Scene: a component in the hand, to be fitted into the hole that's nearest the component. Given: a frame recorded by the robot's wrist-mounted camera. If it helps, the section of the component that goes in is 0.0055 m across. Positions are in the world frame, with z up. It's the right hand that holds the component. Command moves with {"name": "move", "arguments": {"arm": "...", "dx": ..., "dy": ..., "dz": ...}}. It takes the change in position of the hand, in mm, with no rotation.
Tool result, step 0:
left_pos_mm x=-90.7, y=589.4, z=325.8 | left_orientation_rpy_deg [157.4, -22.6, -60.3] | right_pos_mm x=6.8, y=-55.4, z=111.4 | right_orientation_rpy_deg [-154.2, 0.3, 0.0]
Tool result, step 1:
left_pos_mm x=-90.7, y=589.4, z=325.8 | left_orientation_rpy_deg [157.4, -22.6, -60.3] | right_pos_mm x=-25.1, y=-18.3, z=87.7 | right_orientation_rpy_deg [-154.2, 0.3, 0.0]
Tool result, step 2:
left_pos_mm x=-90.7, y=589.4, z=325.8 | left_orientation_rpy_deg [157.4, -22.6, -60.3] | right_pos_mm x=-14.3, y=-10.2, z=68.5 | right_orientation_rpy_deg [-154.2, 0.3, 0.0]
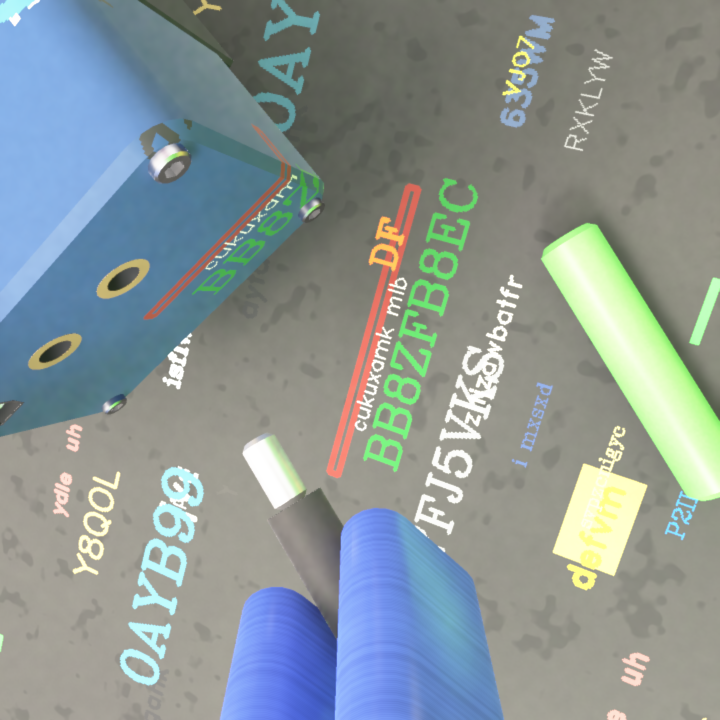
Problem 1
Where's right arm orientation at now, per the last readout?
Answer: [-154.2, 0.3, 0.0]
